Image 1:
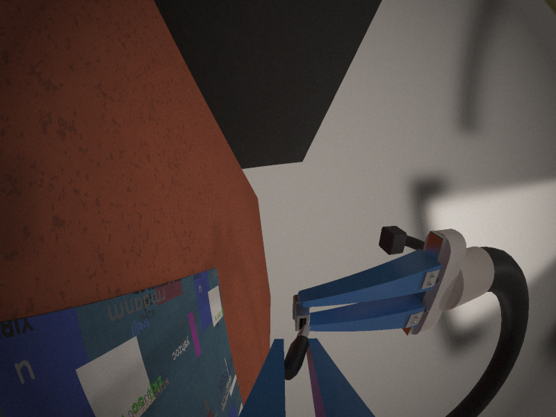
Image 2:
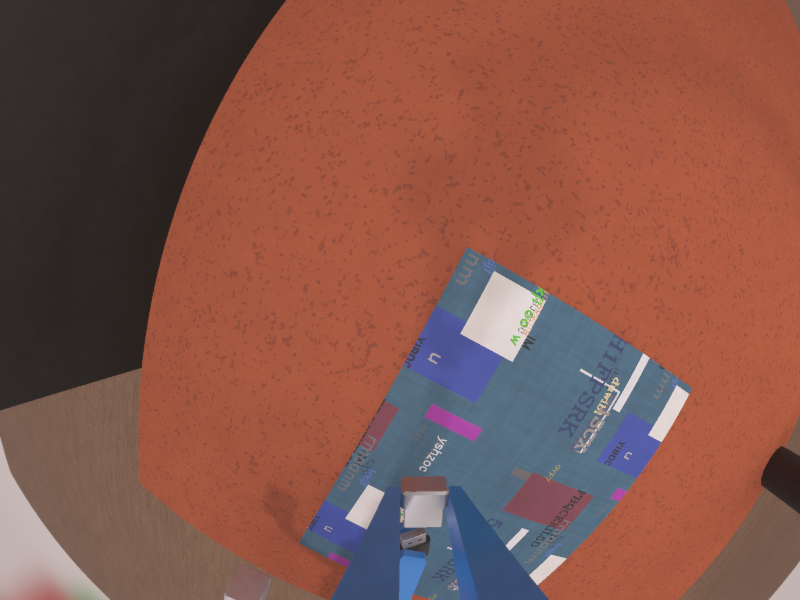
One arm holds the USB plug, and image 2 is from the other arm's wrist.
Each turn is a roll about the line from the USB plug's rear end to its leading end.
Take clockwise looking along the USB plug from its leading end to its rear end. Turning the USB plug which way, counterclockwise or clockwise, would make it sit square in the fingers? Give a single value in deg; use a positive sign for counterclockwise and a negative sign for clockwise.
-21
